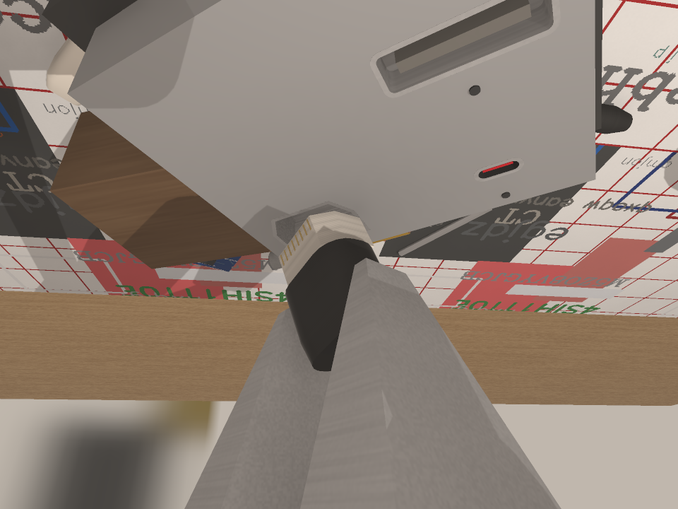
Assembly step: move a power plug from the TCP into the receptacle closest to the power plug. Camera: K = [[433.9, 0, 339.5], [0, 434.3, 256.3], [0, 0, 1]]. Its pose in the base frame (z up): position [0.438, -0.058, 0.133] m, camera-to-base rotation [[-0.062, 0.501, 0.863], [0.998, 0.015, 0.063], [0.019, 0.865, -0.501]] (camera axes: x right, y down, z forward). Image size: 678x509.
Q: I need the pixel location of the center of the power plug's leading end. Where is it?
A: (315, 241)
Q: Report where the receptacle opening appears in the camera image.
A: (315, 227)
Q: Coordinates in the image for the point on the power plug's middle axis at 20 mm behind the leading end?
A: (340, 302)
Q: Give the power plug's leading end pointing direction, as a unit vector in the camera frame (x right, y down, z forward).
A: [-0.33, -0.75, 0.58]
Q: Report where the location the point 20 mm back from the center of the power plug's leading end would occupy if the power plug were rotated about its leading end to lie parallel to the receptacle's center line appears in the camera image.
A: (314, 311)
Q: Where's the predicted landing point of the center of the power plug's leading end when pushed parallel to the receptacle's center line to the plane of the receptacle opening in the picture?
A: (315, 227)
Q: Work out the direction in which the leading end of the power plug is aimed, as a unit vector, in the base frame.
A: [0.14, -0.30, -0.94]
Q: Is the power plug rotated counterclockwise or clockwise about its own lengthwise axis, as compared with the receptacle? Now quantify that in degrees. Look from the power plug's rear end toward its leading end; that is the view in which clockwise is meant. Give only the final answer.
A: Counterclockwise, 26°
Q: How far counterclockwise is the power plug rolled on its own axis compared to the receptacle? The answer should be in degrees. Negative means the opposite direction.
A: 26
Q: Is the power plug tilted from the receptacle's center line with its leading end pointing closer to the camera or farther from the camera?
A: Farther
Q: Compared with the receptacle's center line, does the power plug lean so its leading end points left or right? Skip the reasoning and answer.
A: Left
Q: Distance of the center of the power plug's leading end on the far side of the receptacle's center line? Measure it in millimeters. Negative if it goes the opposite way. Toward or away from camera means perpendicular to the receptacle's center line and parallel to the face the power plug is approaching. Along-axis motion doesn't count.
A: 0
